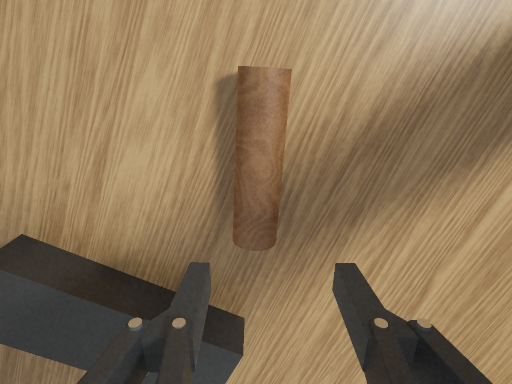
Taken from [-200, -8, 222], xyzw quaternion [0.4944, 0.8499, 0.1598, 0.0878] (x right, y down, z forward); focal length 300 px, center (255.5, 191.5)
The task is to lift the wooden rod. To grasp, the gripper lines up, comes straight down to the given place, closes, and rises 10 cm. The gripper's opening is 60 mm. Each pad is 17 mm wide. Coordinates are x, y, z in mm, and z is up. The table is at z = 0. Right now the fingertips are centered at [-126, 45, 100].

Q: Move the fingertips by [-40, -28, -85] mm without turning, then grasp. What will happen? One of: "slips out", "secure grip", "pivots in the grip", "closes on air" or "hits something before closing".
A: secure grip

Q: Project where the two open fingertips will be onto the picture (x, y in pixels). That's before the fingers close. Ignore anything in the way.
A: [216, 142] and [302, 143]

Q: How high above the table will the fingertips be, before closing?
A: 15 mm

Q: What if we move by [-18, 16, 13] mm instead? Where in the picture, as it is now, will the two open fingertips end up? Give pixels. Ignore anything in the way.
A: [259, 280] and [396, 281]

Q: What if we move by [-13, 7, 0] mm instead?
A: [236, 263] and [361, 263]

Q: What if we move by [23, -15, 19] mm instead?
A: [149, 327] and [285, 328]

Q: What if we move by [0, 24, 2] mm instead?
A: [253, 298] and [373, 299]

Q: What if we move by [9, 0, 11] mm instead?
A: [198, 304] and [328, 305]

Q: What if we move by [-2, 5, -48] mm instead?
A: [229, 230] and [323, 230]
